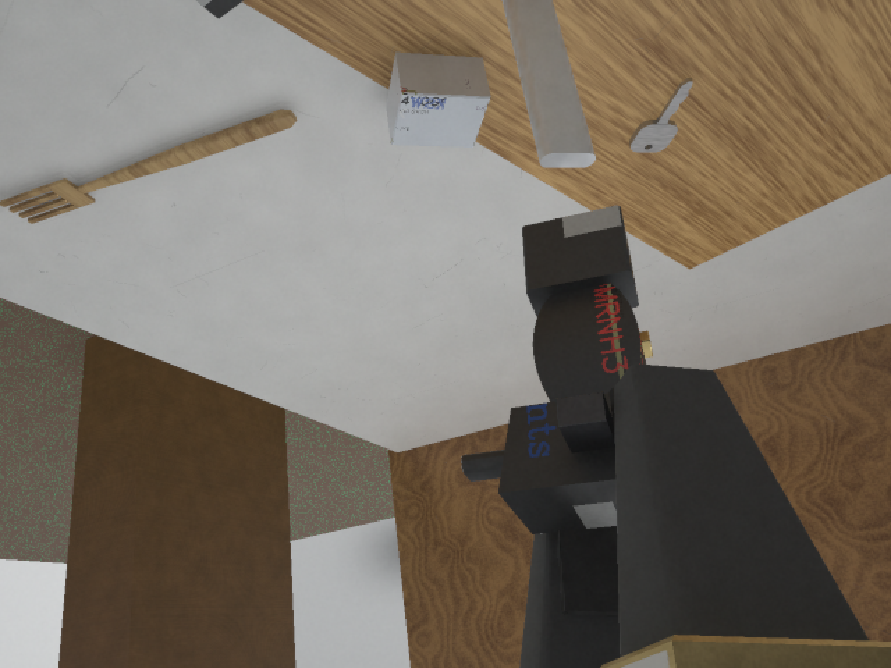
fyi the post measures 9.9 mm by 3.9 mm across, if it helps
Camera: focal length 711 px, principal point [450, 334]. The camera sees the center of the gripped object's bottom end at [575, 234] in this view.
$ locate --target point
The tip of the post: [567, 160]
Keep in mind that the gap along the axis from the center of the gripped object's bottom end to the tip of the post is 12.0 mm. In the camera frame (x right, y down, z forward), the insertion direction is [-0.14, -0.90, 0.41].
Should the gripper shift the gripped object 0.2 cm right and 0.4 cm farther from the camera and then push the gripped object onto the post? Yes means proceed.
No. That move goes the wrong way. Tilt the gripped object's back end 5° right and 10° farther from the camera, pivoting on its leading end. Twist it 28° clockwise, as seen from its back end. Move the gripped object 0.2 cm right and 0.4 cm closer to the camera. Then guide it straight on.
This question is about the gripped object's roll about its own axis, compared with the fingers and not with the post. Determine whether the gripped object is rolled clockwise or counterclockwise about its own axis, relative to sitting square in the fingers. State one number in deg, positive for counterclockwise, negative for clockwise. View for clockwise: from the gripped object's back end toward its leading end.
28
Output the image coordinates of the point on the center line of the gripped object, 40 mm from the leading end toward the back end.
[602, 457]
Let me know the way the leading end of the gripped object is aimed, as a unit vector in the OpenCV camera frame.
[0.00, -0.84, 0.54]
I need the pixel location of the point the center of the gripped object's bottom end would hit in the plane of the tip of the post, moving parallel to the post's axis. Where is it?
[561, 176]
